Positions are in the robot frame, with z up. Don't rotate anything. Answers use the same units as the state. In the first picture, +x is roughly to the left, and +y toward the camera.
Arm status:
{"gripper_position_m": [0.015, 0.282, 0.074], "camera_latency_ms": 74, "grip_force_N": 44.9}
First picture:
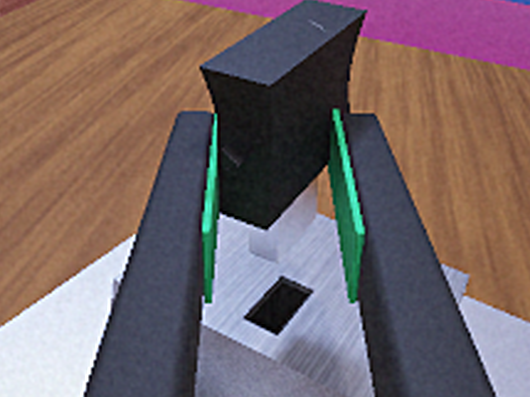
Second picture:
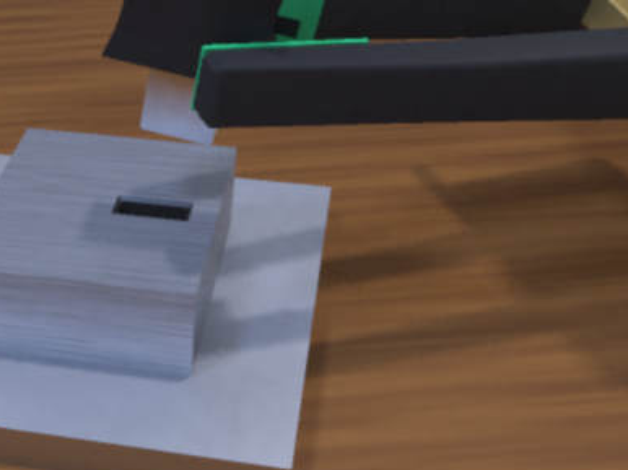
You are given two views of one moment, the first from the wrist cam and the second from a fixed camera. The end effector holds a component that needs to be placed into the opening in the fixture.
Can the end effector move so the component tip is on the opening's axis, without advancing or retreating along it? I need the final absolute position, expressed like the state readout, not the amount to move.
[0.013, 0.277, 0.074]
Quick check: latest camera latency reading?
74 ms
